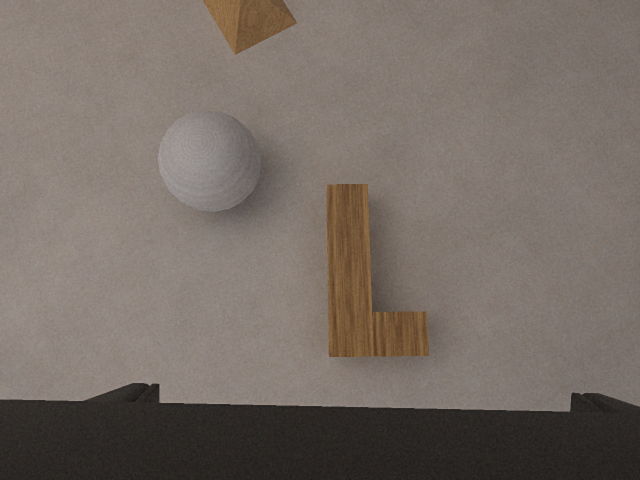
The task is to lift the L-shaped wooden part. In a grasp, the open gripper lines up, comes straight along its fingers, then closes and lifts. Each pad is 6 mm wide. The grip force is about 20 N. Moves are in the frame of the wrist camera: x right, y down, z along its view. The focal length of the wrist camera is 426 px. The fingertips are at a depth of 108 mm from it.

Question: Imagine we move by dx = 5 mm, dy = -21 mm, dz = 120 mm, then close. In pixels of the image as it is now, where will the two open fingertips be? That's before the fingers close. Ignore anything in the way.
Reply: (253, 273) and (447, 277)

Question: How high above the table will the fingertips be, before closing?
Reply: 33 mm

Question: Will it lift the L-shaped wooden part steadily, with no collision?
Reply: No
